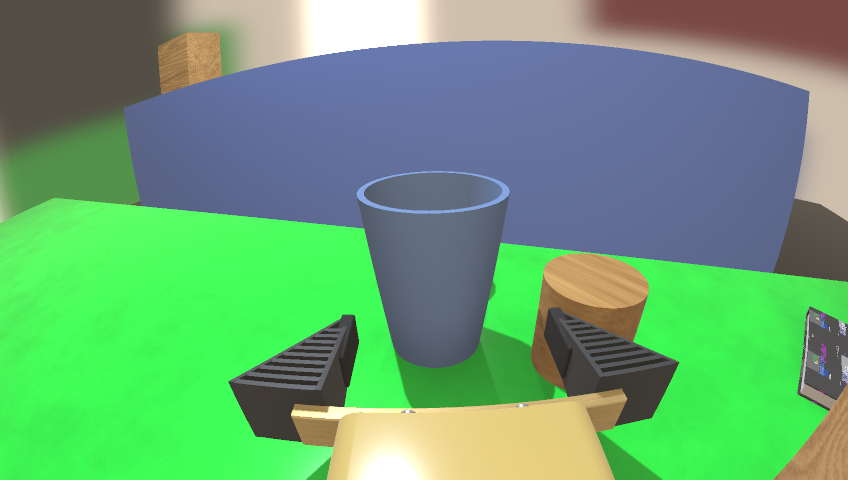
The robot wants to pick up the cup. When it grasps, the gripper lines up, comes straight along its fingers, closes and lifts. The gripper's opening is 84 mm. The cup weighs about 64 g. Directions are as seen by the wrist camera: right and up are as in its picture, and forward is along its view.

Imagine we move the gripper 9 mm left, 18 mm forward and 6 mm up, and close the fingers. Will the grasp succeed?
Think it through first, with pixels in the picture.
Open fingertips: [346, 308] and [517, 303]
Their height above the table: 43 mm
Way in: clear.
The fingers overlap it by 4 mm from their tips.
They only catch its edge, so the first finger pushes it aside.
Answer: No

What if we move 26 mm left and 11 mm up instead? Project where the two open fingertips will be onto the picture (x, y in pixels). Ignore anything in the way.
[301, 302] and [490, 299]

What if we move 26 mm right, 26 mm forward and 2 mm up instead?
[416, 314] and [574, 306]

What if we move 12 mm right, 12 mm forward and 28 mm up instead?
[386, 264] and [563, 258]

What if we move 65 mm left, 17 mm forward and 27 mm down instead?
[248, 363] and [403, 370]

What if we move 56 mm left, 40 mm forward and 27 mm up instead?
[274, 262] and [421, 259]

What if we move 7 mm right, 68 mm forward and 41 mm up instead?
[386, 237] and [521, 233]

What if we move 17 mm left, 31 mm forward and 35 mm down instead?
[339, 375] and [494, 372]
